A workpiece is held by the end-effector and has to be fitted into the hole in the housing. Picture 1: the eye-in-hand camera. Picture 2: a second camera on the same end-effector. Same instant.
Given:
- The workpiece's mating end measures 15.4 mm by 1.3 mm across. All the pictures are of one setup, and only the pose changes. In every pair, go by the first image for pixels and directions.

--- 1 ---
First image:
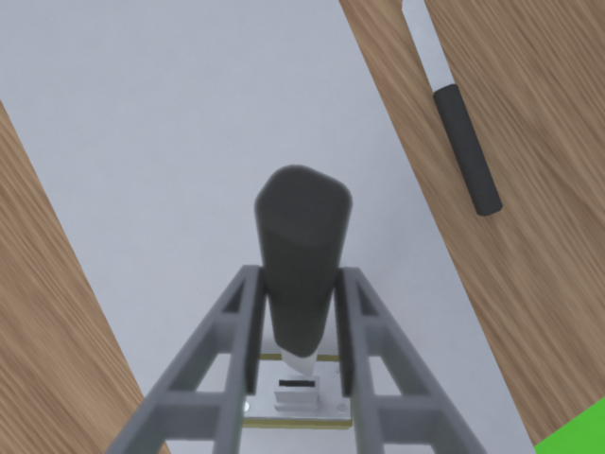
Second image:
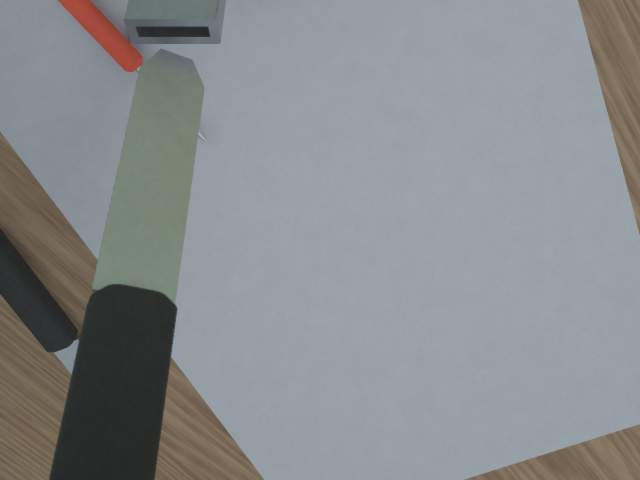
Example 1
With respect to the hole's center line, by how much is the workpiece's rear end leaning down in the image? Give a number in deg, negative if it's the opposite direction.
0
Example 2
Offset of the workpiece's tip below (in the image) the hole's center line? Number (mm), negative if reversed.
-5.6
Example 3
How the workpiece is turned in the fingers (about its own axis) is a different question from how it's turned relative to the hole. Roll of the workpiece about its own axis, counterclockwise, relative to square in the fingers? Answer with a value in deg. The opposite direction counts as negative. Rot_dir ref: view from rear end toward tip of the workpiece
-27
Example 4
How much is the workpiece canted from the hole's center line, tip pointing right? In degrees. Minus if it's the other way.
0
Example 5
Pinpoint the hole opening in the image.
(296, 383)
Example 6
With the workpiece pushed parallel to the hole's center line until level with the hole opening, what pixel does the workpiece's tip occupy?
(297, 371)

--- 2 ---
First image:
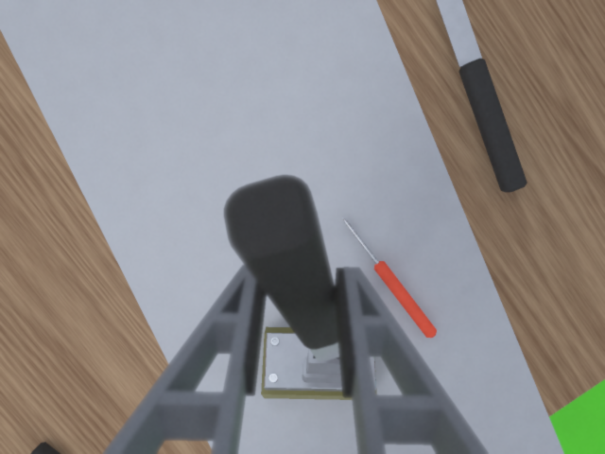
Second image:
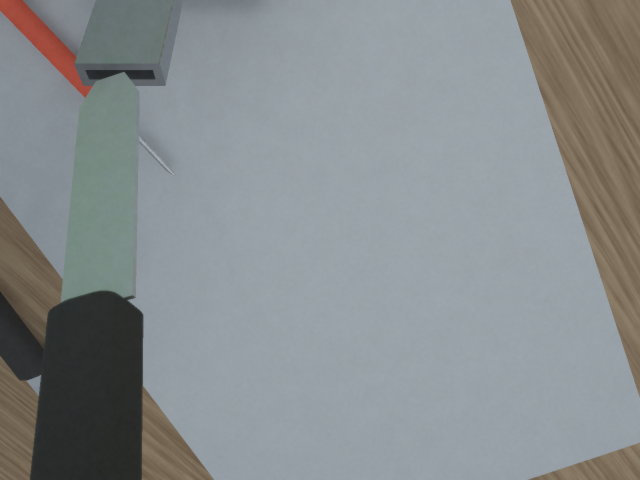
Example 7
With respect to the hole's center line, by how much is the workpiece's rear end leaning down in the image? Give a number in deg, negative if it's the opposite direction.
0
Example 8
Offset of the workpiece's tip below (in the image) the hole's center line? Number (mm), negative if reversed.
+1.5
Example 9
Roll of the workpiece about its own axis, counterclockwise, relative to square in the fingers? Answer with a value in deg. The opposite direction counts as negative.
+15
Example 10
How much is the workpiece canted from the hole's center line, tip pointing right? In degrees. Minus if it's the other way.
+9
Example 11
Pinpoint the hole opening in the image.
(330, 355)
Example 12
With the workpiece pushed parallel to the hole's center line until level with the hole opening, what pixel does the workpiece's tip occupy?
(334, 358)

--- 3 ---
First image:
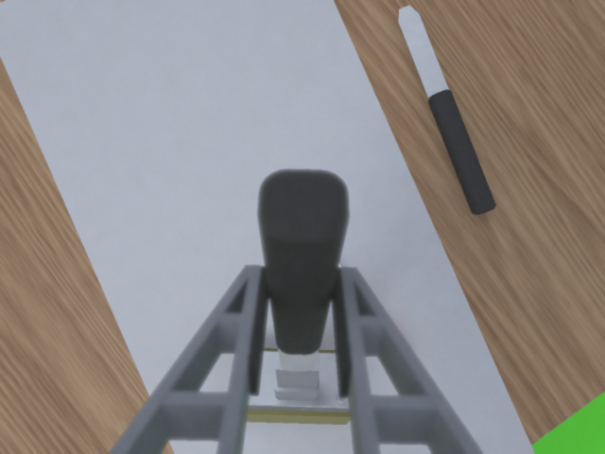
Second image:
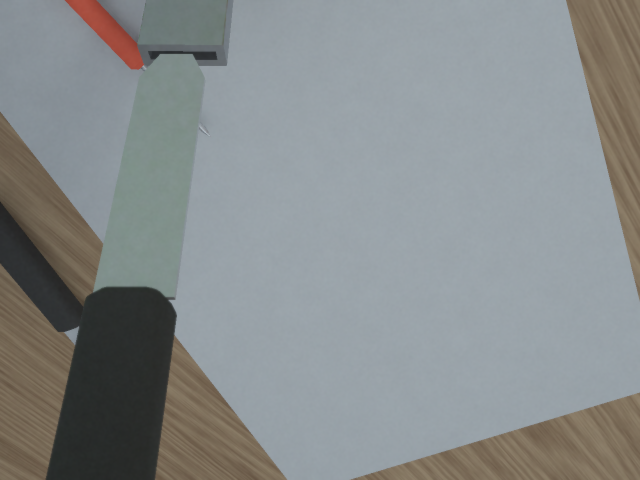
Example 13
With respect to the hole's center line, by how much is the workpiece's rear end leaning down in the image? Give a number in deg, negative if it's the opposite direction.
+3
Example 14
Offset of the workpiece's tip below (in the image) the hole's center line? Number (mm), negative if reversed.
+5.1
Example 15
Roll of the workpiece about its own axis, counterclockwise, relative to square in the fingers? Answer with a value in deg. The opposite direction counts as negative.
0
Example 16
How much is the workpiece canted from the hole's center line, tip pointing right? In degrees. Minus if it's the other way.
0
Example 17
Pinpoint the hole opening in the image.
(297, 362)
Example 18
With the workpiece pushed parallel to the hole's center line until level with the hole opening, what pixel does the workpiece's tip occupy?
(297, 373)
